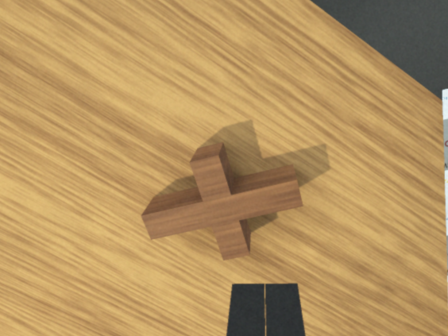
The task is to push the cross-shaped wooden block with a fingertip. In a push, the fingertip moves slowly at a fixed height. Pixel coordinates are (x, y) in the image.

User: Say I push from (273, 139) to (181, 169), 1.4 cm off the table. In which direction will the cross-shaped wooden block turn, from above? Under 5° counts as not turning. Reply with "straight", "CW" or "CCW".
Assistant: CCW
